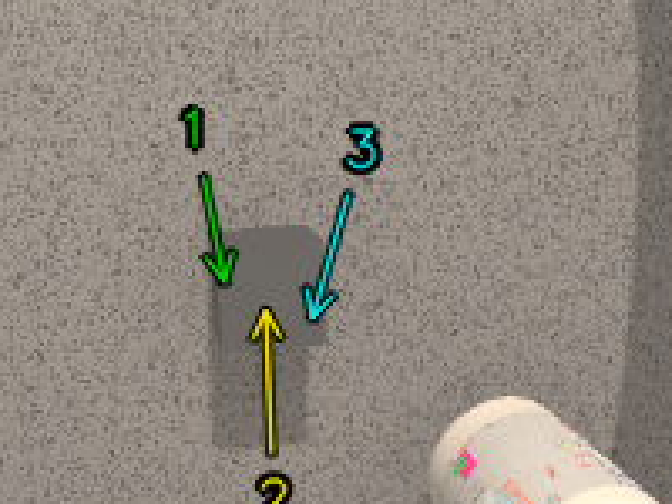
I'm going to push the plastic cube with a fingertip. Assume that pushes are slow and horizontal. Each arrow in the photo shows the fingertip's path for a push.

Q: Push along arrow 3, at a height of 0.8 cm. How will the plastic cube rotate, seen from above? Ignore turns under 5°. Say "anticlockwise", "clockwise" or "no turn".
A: clockwise
